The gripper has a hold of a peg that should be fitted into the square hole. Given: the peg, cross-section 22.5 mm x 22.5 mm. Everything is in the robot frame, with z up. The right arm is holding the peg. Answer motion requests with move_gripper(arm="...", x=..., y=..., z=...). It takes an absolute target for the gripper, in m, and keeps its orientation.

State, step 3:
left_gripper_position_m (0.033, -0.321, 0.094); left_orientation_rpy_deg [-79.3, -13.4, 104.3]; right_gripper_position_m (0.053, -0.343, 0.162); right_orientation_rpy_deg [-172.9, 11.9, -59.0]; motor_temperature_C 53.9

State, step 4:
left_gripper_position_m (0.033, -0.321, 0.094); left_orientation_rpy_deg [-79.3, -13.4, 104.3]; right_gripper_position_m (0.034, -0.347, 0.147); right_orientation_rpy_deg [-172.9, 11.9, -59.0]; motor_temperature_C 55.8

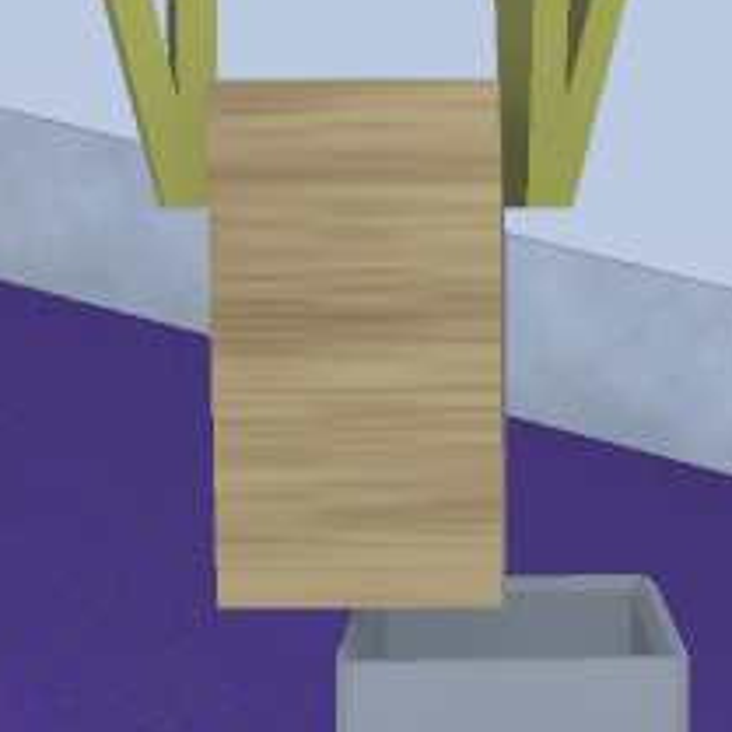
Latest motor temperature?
55.8 C
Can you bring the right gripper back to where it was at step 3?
move_gripper(arm="right", x=0.053, y=-0.343, z=0.162)
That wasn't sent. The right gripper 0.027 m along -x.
move_gripper(arm="right", x=0.007, y=-0.347, z=0.147)
